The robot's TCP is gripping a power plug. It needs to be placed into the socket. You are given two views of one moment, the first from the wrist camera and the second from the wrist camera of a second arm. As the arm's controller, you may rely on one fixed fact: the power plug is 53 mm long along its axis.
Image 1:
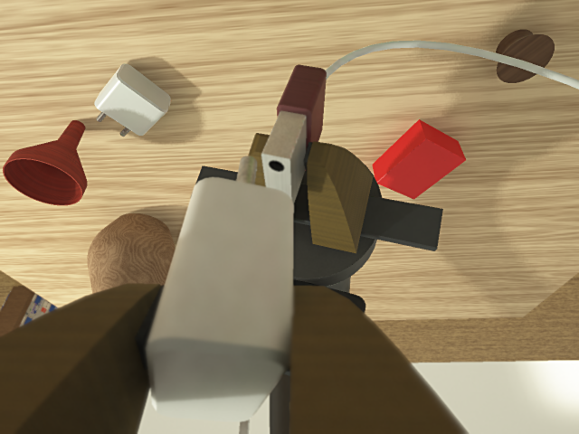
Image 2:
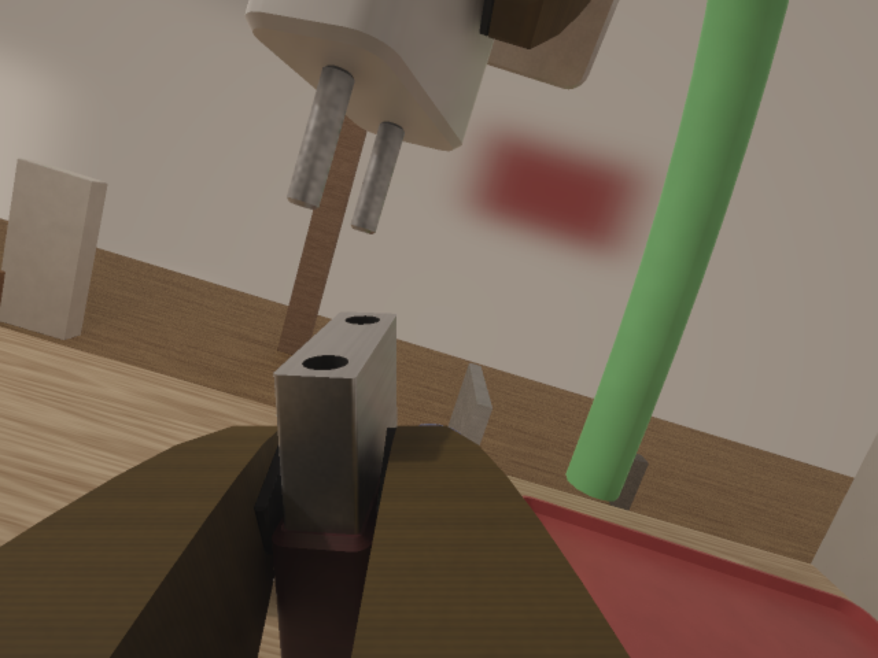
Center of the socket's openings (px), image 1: (278, 184)
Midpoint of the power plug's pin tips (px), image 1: (242, 187)
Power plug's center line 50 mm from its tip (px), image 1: (213, 376)
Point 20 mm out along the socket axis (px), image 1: (258, 236)
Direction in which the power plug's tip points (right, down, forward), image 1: [0.01, -0.73, 0.68]
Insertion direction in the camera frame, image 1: [0.28, -0.82, 0.50]
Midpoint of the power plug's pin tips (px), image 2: (335, 220)
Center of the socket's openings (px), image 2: (346, 338)
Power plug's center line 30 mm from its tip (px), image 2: (392, 21)
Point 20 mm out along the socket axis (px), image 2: (341, 179)
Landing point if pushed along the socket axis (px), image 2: (338, 310)
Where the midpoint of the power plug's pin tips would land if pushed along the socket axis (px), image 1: (259, 151)
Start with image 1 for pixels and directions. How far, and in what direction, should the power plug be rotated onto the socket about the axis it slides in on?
14 degrees counterclockwise
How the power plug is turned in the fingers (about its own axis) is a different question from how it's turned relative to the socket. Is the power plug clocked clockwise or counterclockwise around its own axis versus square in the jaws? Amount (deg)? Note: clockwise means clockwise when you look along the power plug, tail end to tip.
Clockwise, 14°
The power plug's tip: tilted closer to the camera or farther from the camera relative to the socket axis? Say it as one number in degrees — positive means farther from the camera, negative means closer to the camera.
16
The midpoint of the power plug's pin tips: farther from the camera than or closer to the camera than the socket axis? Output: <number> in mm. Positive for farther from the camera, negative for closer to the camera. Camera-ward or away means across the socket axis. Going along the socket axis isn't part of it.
-13
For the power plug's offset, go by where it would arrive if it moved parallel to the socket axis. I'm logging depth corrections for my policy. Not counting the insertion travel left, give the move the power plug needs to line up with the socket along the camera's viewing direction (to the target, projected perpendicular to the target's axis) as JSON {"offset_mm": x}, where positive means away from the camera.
{"offset_mm": 13}
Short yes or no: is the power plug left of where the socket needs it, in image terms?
Yes
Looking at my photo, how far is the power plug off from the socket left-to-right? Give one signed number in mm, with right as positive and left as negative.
-9 mm
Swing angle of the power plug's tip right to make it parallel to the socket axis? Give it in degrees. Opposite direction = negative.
11
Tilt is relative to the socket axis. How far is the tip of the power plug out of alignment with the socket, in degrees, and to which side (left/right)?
11 degrees, left
